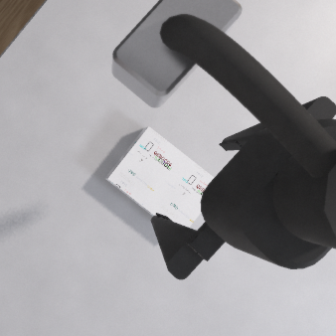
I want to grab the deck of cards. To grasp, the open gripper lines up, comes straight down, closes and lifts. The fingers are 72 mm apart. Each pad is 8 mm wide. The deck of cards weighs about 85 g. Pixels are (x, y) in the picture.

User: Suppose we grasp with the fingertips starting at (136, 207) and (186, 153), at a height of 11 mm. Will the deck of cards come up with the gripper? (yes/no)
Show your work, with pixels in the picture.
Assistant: Way in: clear.
The fingers overlap it by 8 mm from their tips.
Width at the pads: 64 mm
Once gripped, the pads press on it about 5° from head-on.
Weight: about 85 g
Center of mass: (162, 181), 2 mm horizontally from the middle of where it's gripped
The pads can hold that.
Answer: yes
